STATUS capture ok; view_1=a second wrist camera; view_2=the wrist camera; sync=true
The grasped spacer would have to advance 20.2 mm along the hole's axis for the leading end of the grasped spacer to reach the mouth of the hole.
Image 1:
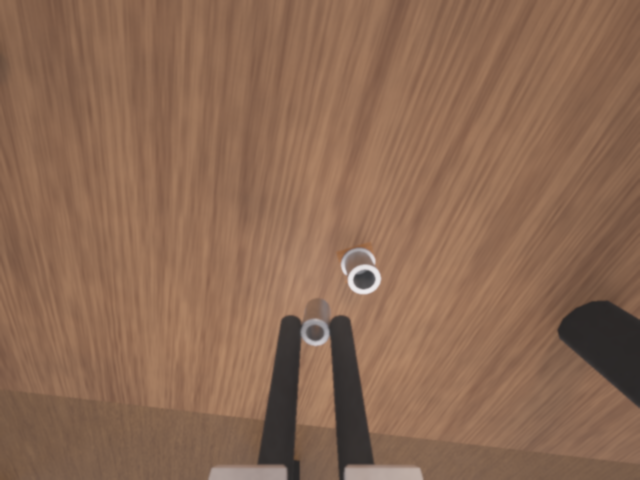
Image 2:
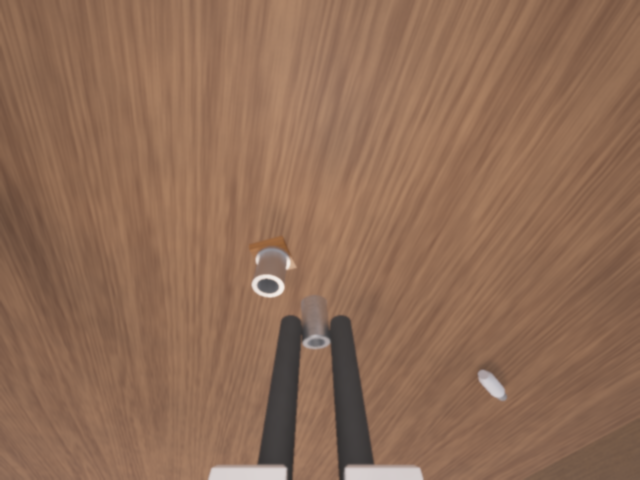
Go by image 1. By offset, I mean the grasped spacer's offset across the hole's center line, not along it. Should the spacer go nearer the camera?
Yes
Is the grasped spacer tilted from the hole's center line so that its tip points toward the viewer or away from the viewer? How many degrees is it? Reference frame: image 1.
7 deg away
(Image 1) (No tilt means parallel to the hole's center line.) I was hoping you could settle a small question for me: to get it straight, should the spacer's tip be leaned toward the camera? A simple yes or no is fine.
Yes
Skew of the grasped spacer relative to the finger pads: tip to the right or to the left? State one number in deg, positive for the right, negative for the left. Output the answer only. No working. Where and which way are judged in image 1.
4
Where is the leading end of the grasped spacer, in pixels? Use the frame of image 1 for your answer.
[317, 309]
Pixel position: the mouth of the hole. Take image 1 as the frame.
[364, 279]
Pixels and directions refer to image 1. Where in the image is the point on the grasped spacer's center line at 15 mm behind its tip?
[316, 323]
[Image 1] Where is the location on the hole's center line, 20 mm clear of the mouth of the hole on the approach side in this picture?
[370, 296]
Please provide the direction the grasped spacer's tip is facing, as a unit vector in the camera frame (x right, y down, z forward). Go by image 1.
[0.06, -0.23, 0.97]
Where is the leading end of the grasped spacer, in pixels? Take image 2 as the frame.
[313, 302]
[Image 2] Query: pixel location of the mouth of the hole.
[268, 286]
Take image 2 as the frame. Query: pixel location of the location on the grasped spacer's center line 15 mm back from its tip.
[315, 327]
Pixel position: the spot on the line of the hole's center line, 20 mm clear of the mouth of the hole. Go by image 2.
[262, 311]
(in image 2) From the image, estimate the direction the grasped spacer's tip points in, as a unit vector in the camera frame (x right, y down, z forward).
[-0.06, -0.69, 0.72]
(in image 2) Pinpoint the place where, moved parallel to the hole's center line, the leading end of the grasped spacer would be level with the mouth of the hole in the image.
[314, 276]
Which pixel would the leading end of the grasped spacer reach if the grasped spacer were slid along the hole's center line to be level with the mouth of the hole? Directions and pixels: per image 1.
[317, 291]
